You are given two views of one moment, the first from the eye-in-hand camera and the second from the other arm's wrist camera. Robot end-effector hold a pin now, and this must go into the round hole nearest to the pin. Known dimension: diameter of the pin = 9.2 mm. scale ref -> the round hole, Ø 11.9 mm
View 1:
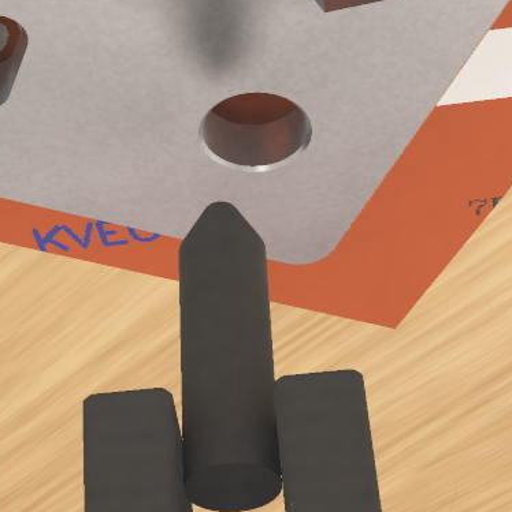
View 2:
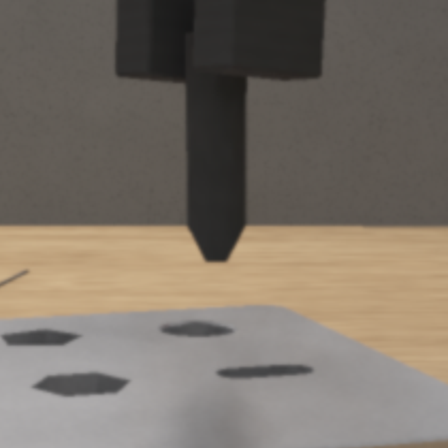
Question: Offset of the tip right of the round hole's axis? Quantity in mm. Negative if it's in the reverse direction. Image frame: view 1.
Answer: -4.1
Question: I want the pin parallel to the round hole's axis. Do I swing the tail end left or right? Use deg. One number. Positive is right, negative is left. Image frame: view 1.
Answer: -1
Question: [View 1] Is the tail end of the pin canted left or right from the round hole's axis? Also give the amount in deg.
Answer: right, 1°
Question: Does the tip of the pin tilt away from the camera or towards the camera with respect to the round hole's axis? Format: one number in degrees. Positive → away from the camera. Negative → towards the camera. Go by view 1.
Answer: 0
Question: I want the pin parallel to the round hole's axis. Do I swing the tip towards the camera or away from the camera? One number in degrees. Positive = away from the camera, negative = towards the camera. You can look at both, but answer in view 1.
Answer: 0
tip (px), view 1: (220, 212)
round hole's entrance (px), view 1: (255, 133)
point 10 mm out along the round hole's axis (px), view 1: (258, 200)
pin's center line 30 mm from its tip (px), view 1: (231, 450)
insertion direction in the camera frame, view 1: [-0.03, -0.80, 0.59]
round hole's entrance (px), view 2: (197, 328)
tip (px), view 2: (216, 261)
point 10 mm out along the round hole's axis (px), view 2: (198, 266)
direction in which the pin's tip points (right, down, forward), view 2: [0.02, 0.97, 0.26]
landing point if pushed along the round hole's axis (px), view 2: (215, 332)
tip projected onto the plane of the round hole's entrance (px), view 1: (218, 135)
